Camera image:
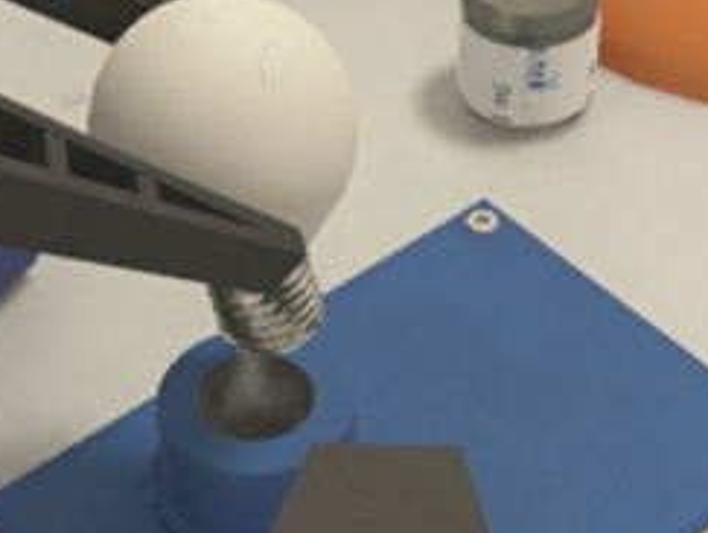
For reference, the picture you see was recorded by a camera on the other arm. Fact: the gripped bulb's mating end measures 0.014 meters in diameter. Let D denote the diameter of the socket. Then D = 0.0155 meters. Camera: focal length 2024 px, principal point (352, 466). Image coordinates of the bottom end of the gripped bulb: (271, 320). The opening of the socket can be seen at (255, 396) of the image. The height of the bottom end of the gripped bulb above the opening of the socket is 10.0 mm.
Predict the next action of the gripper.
Tilt the gripped bulb's rear end 7 degrees right, pivoting on its lower end. Move the gripped bulb 2.9 mm left and 3.7 mm toward the camera. Then guide it straight in.
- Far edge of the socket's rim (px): (251, 353)
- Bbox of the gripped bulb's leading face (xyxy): [219, 281, 323, 359]
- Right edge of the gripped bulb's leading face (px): (323, 311)
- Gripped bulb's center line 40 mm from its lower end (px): (210, 77)
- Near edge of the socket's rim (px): (259, 441)
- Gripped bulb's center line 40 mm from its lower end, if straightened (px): (251, 68)
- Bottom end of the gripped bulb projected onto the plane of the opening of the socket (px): (275, 373)
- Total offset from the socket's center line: 4.7 mm
